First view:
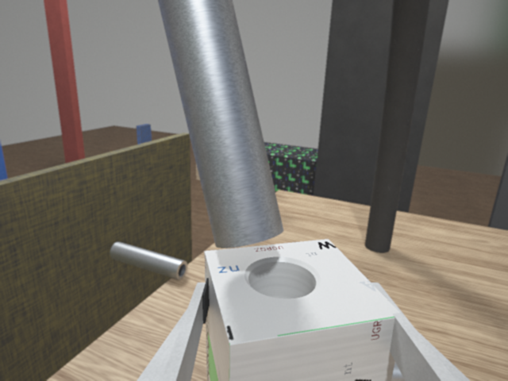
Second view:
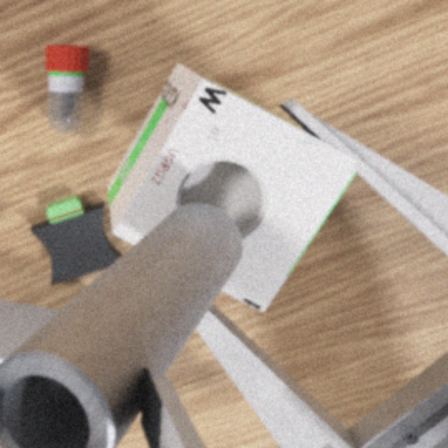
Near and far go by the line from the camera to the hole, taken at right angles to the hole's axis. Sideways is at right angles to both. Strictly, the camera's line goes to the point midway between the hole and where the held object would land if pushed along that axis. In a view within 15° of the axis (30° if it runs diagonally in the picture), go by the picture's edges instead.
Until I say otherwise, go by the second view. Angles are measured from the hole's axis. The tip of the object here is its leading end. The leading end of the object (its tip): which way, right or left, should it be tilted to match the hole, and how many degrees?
Left, 18°
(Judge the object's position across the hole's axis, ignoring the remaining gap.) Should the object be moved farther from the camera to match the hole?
No
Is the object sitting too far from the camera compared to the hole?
Yes
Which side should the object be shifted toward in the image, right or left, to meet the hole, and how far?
Right, 13.1 mm
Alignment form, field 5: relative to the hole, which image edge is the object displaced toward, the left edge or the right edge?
Left edge
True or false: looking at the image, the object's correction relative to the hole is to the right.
True
